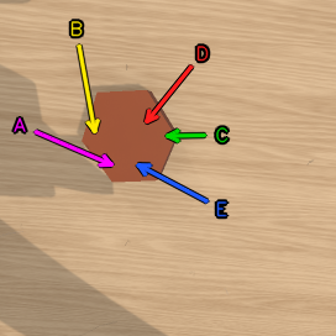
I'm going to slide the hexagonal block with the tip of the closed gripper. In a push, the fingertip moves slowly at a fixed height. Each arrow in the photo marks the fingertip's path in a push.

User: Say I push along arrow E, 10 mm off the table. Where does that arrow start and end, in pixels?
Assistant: From (206, 201) to (138, 165)

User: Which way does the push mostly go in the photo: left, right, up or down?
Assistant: left

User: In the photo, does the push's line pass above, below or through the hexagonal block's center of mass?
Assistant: Below it

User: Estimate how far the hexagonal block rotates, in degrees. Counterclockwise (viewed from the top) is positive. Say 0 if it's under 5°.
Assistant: -21
